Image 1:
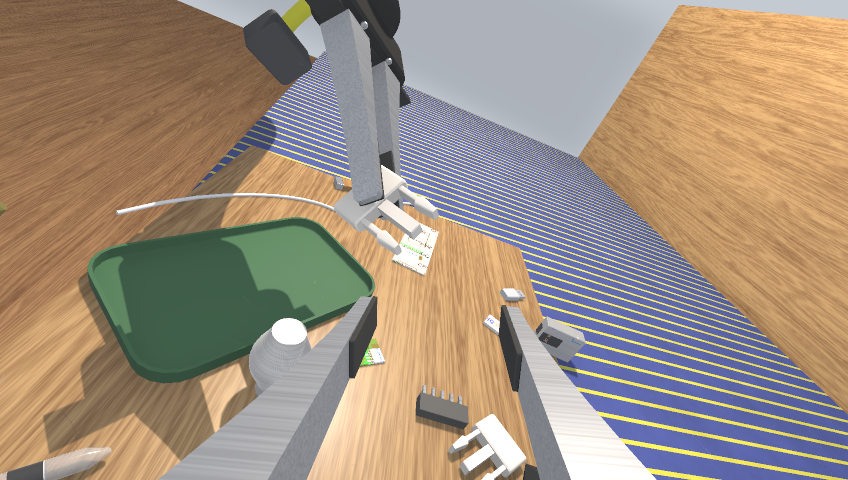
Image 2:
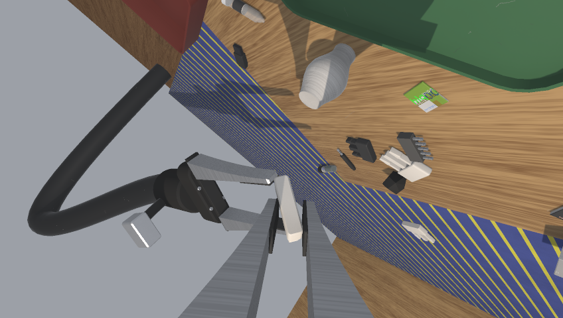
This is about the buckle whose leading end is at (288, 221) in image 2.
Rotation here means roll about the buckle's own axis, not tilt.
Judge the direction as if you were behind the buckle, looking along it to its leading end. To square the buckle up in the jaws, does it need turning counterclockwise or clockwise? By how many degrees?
clockwise, 18°

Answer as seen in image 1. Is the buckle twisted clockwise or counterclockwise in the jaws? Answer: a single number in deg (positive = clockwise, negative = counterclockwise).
18

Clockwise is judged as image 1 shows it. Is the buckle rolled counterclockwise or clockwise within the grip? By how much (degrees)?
clockwise, 18°

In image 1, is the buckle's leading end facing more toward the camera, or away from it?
toward
